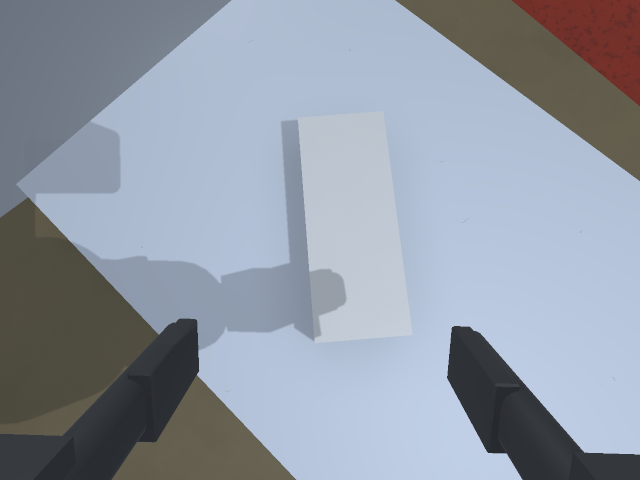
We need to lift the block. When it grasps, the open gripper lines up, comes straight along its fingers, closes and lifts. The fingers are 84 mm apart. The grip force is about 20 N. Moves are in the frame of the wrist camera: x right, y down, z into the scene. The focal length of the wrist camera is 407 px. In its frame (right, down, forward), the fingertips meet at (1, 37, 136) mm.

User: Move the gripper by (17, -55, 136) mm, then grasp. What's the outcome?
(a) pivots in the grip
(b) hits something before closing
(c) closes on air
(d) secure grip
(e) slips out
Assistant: d

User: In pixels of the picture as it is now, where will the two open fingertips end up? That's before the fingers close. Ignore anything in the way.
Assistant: (284, 210) and (409, 213)

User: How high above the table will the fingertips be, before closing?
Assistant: 12 mm
